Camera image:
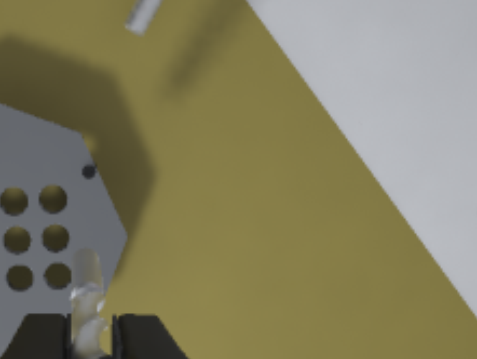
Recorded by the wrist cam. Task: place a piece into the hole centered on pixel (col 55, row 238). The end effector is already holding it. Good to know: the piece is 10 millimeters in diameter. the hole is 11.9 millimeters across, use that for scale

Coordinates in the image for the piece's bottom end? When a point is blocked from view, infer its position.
(85, 261)
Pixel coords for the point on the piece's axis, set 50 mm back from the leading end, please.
(87, 298)
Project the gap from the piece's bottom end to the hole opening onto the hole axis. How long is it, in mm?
Unclear from nearly end-on: probably 33 to 62 mm. A side view would help.
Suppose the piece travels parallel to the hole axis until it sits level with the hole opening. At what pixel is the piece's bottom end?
(84, 238)
